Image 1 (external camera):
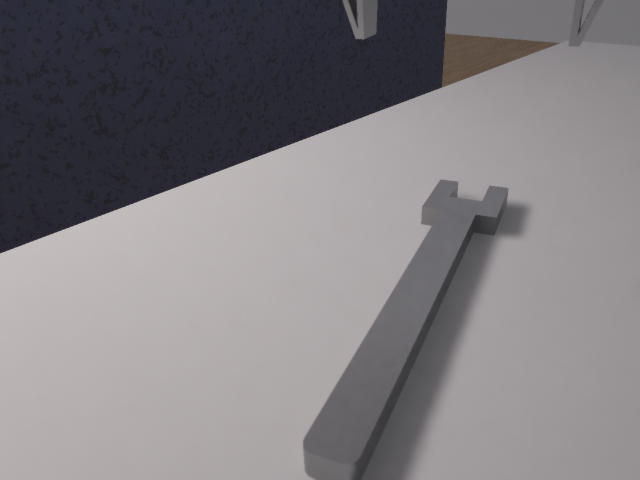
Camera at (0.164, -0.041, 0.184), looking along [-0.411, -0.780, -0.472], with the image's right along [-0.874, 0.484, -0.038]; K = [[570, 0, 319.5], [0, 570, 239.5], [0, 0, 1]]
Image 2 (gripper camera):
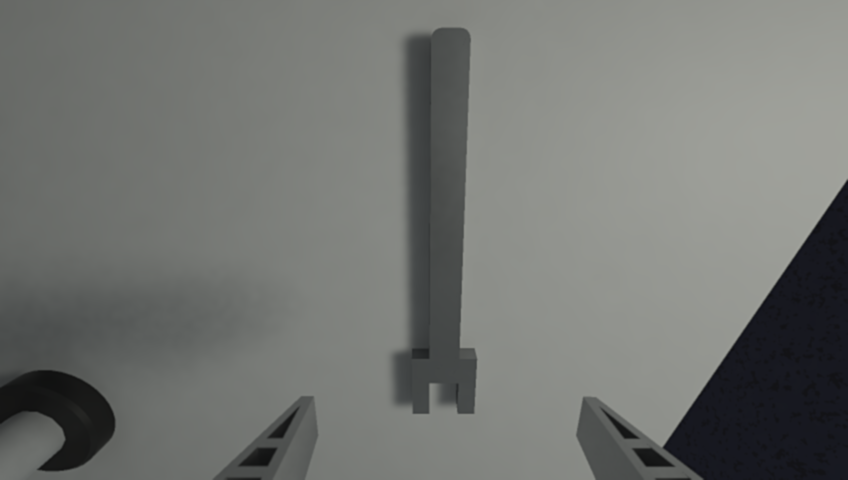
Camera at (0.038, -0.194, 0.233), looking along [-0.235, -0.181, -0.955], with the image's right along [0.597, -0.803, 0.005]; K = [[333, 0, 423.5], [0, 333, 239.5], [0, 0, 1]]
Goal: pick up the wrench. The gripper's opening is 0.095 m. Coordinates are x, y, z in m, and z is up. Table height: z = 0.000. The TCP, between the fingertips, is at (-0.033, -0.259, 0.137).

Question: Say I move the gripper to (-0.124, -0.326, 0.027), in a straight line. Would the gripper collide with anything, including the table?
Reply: No

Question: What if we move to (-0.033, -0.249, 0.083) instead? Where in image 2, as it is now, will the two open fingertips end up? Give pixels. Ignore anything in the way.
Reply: (331, 321) and (517, 321)

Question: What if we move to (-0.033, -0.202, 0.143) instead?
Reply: (154, 343) and (458, 344)

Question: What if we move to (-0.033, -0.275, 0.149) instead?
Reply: (345, 464) and (626, 464)

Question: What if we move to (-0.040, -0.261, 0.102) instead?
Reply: (334, 365) and (537, 366)

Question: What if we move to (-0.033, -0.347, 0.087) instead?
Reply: (480, 417) and (651, 418)

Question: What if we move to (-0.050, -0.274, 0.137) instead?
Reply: (326, 462) and (575, 462)
